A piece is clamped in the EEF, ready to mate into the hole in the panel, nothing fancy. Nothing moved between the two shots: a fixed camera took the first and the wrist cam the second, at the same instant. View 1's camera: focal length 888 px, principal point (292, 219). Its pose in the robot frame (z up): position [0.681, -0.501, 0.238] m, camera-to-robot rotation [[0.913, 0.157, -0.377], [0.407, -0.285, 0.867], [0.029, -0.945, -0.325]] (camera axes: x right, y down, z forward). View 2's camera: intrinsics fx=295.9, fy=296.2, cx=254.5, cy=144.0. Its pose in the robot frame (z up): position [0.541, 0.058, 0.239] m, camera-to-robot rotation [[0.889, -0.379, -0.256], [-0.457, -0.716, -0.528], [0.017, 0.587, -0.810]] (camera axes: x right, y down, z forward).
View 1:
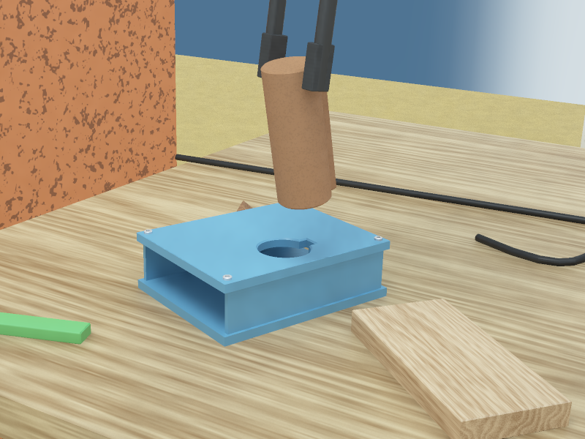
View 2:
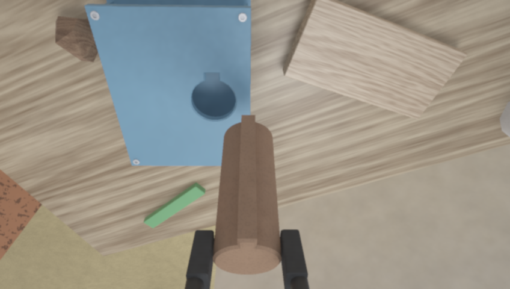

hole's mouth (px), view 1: (284, 247)
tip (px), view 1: (304, 199)
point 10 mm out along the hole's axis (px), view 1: (284, 232)
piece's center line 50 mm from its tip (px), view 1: (295, 118)
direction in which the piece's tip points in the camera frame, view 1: [0.11, 0.90, 0.42]
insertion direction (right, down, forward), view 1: [-0.03, 0.95, 0.32]
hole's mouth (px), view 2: (213, 101)
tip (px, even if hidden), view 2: (248, 138)
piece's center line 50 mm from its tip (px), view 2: (247, 203)
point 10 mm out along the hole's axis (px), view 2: (212, 107)
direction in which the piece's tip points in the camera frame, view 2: [-0.01, -0.72, 0.70]
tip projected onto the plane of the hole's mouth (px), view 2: (248, 108)
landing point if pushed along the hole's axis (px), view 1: (302, 262)
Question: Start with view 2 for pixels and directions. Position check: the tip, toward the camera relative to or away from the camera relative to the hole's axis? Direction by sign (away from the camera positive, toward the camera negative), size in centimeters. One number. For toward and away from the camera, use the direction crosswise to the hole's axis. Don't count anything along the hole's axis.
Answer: 0.28
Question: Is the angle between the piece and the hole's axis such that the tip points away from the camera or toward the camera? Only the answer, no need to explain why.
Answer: toward
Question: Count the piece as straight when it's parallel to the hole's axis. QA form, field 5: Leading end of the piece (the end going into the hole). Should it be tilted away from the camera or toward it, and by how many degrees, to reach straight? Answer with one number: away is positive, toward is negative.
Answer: 10°
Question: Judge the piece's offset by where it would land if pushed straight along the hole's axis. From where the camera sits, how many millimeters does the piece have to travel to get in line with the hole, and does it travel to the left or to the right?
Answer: 26.9 mm, to the left
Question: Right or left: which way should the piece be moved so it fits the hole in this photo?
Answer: left
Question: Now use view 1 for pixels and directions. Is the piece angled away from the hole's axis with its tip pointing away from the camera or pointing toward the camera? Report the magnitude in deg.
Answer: away, 6 deg
